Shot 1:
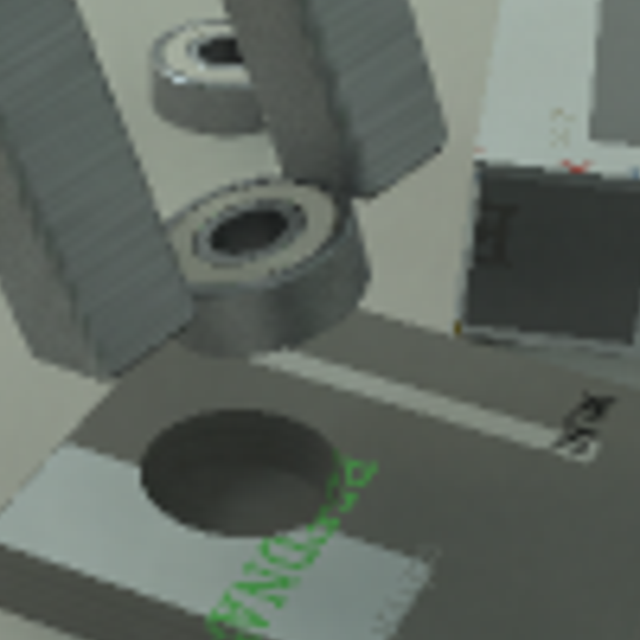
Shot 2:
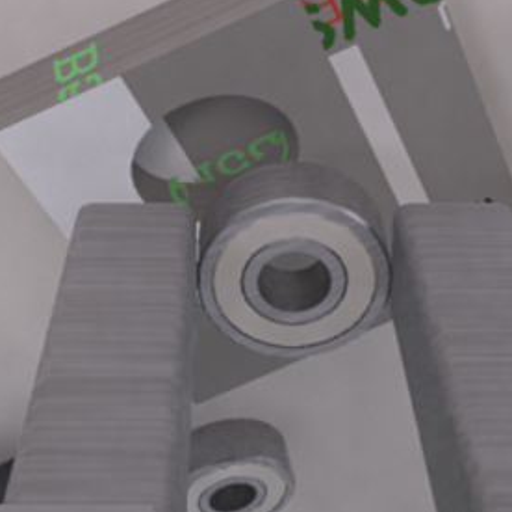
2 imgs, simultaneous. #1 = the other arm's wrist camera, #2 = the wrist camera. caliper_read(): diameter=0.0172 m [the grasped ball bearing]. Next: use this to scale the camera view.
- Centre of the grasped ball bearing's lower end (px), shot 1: [266, 294]
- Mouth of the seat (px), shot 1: [242, 471]
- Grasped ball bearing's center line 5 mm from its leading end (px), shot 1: [251, 242]
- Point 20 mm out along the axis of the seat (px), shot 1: [252, 269]
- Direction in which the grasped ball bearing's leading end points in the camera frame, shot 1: [0.26, 0.73, 0.63]
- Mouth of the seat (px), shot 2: [216, 161]
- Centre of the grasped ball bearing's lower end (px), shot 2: [291, 241]
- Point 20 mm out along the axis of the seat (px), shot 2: [258, 313]
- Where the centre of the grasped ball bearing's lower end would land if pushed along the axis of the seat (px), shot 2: [257, 136]
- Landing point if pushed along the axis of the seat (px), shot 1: [258, 436]
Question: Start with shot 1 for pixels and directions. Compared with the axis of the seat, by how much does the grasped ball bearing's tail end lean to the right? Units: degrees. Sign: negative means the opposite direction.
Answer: -16
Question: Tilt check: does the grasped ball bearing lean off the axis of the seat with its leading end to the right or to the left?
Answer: Right
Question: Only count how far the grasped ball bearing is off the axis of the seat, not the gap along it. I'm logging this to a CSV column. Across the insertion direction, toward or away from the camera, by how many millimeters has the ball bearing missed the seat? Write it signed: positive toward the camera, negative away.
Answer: -4.9
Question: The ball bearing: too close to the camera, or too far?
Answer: Too far
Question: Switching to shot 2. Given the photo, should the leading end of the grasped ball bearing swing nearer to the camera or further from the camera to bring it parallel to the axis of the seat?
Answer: Nearer
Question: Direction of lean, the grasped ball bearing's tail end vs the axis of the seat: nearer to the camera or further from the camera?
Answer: Nearer
